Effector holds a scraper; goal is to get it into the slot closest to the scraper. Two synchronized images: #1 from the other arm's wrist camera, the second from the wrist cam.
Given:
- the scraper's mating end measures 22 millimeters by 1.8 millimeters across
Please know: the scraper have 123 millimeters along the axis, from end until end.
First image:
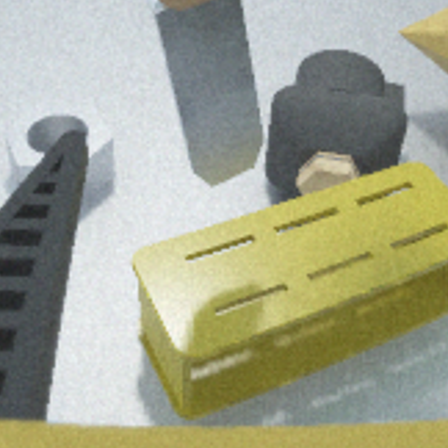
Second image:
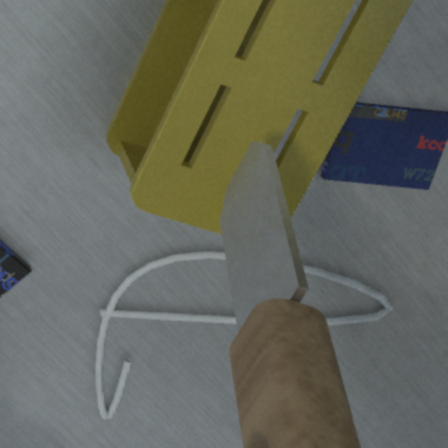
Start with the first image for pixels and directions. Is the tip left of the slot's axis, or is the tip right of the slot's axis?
right
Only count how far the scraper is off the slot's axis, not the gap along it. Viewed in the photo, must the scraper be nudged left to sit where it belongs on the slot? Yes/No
Yes
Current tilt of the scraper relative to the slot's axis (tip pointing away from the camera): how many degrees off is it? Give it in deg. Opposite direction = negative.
-1.4
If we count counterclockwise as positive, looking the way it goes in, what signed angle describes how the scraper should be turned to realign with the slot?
-2.8°
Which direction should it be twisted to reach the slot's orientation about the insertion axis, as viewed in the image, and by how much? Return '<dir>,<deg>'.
clockwise,2.8
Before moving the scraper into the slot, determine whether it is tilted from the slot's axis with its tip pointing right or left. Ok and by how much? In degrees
right, 11.4°
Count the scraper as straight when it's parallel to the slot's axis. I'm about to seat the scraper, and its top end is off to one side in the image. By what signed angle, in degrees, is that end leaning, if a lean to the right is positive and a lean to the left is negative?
-11.4°
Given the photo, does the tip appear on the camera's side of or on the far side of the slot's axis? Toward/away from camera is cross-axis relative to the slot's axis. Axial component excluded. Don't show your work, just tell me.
far side
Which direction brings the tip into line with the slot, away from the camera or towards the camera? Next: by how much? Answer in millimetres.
towards, 2.0 mm
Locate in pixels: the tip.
(232, 176)
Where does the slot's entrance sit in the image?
(220, 248)
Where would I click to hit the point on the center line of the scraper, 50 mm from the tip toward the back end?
(201, 21)
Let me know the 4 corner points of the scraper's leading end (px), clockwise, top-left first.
(210, 185), (252, 166), (253, 168), (212, 187)
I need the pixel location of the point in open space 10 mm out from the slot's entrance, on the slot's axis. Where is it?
(222, 226)
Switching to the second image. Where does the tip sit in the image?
(240, 165)
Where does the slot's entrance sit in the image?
(205, 127)
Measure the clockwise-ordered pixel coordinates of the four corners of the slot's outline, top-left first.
(220, 84), (231, 87), (191, 168), (180, 165)
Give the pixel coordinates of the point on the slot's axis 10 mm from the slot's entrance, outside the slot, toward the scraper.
(216, 143)
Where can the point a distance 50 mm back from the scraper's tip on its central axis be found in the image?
(270, 306)
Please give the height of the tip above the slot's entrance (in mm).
28.2 mm
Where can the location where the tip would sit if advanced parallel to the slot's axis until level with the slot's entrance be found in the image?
(207, 116)
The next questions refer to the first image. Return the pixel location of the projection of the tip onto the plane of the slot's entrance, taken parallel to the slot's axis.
(227, 244)
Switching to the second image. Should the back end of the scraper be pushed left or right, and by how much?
Right, 9.2°
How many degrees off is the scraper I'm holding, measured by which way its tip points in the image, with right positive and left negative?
9.2°
